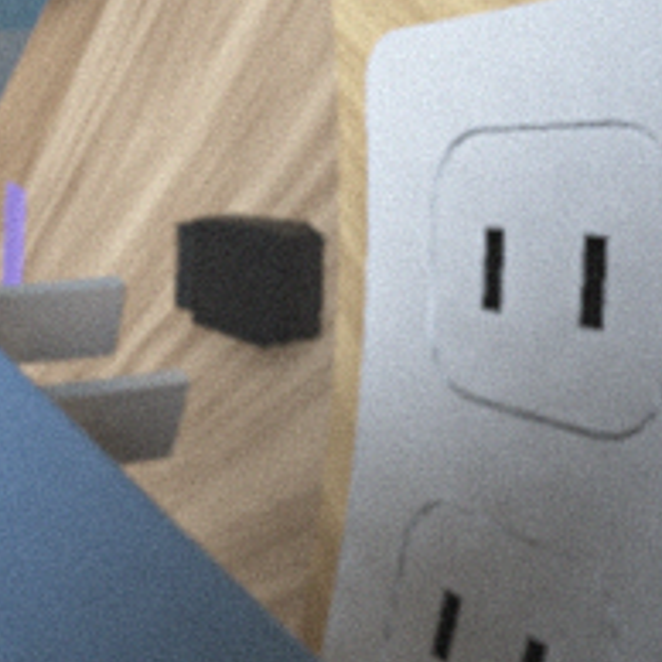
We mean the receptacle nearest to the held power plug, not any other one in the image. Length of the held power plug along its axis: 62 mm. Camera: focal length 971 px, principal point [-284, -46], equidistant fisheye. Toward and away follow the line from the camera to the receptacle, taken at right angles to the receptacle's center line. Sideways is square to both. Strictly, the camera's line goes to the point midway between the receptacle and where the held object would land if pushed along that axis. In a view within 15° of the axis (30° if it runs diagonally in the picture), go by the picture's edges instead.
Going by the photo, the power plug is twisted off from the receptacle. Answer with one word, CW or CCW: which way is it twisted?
CW
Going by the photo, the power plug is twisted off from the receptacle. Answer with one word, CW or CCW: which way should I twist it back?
CCW
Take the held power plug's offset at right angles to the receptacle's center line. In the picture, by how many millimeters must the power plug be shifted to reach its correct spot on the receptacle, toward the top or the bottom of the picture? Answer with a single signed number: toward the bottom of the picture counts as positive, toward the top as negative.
-0.6 mm
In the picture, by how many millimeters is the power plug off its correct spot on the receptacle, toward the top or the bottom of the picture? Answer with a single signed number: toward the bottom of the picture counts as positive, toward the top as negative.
+0.6 mm
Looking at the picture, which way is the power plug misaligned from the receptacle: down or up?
Down
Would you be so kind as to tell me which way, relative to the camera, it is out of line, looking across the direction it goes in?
Away from the camera
